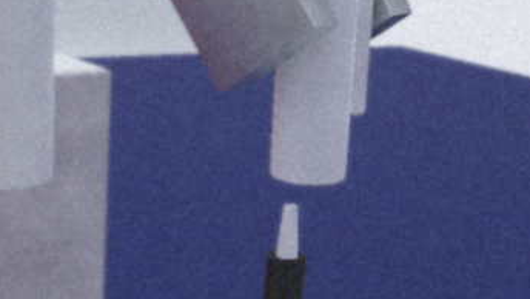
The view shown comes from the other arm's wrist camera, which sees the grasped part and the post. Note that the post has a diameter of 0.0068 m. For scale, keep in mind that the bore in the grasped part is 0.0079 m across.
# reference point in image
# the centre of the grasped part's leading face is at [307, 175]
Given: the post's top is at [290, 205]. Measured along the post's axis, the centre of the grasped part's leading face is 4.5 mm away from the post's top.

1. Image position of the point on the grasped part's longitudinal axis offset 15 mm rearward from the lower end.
[313, 81]

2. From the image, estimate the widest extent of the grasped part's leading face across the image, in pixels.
74

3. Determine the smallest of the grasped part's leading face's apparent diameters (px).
21

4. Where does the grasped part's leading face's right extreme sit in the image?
[345, 177]

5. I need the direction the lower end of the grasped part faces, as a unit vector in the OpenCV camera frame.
[-0.05, 0.93, 0.35]

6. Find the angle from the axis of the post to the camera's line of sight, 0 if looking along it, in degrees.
74

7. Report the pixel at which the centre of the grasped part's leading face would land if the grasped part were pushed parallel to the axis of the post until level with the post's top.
[305, 203]

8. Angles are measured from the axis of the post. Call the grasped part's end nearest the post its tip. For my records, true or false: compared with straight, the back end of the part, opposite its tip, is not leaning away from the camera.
True

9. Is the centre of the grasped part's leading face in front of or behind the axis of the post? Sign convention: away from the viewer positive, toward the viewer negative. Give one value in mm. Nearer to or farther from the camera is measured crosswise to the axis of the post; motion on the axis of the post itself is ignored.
2

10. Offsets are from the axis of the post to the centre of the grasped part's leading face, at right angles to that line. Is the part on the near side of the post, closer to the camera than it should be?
No

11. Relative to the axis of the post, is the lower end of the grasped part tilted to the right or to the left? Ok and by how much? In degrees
1° right

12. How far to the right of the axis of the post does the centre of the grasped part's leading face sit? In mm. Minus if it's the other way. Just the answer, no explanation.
2
